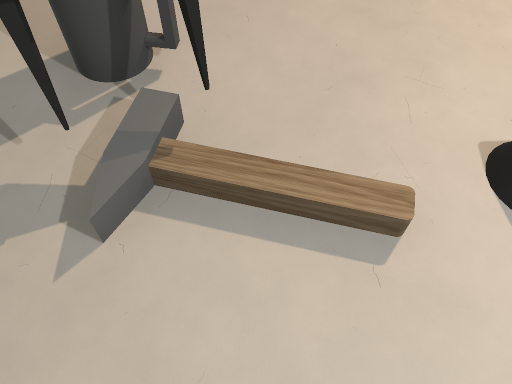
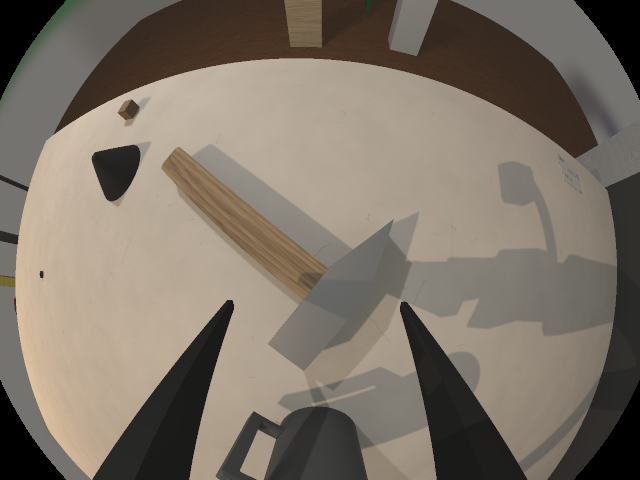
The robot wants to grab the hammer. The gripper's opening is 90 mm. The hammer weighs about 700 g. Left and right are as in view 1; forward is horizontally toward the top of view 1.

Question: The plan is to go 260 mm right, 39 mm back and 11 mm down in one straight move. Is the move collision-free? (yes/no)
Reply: no
